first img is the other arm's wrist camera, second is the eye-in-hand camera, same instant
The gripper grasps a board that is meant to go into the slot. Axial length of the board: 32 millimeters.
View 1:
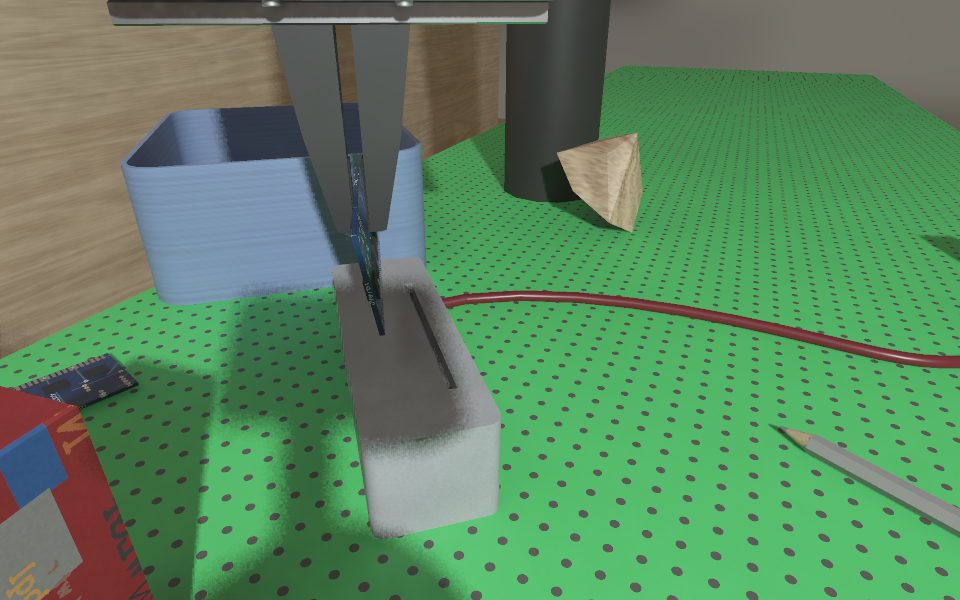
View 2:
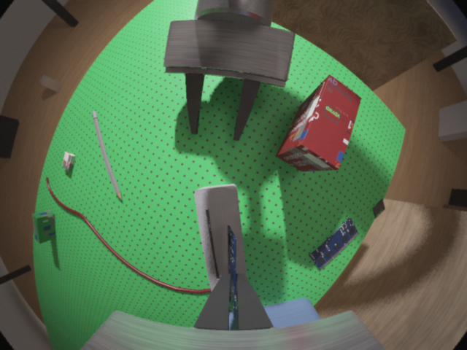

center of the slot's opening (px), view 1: (427,327)
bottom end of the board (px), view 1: (379,282)
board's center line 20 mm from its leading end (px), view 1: (365,229)
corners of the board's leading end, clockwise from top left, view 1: (376,245), (379,244), (385,332), (379,333)
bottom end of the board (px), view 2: (228,263)
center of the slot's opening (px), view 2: (212,247)
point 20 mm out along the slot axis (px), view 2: (209,257)
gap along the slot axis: 14.2 mm
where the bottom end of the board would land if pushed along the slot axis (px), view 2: (229,256)
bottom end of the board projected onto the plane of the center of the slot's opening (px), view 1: (382,318)
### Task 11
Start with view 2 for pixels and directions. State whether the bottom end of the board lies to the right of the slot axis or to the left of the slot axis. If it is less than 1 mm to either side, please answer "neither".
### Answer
right
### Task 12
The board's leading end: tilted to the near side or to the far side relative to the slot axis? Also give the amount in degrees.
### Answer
2° to the far side
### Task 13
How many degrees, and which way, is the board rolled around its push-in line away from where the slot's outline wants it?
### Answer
7° clockwise.
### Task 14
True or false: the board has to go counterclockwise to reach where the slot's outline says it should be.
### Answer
True.
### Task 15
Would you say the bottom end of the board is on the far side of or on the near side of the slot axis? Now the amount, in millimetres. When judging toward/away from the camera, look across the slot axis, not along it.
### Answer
6.8 mm to the far side
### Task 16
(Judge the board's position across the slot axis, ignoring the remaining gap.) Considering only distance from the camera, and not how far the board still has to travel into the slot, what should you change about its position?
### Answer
Move it closer to the camera
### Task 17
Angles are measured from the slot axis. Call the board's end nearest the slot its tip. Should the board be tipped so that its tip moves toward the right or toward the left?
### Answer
Its tip should move toward the right.
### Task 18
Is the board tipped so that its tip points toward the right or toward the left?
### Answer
Its tip points toward the left.
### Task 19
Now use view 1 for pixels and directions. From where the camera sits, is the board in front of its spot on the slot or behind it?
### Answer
behind
